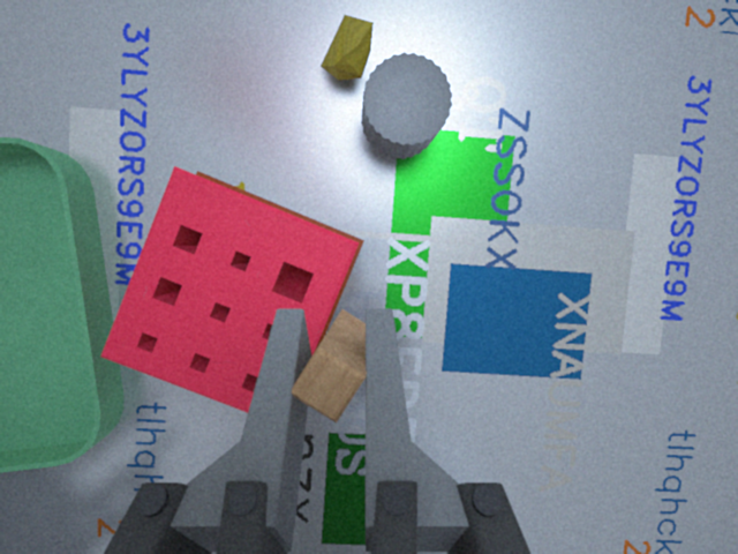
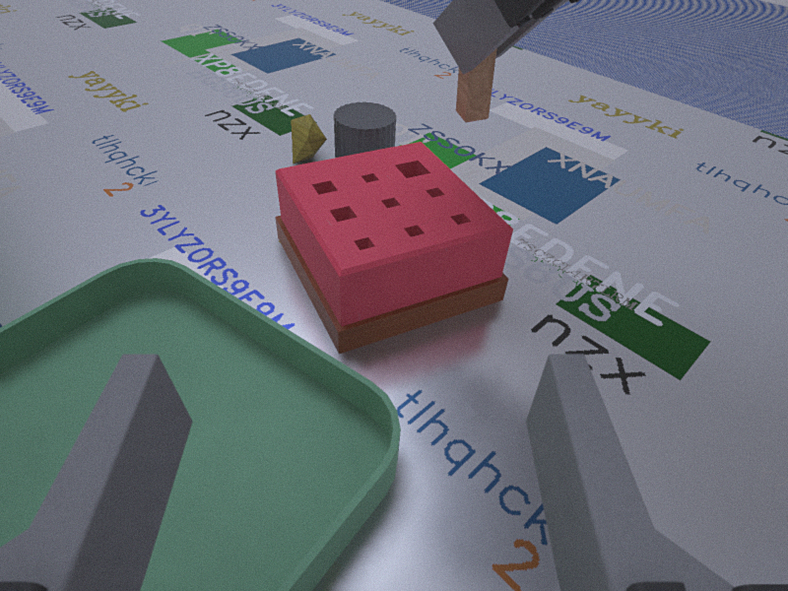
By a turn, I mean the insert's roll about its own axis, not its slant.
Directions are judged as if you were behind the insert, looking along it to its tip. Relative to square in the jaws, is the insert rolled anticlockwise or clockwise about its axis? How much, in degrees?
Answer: Clockwise, 32°

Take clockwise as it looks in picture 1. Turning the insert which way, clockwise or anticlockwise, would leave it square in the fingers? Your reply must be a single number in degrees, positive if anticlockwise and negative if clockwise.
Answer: 32

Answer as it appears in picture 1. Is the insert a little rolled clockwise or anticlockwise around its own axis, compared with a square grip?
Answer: Clockwise

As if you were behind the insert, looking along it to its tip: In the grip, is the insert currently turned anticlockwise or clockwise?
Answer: Clockwise

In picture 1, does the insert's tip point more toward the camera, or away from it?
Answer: Away
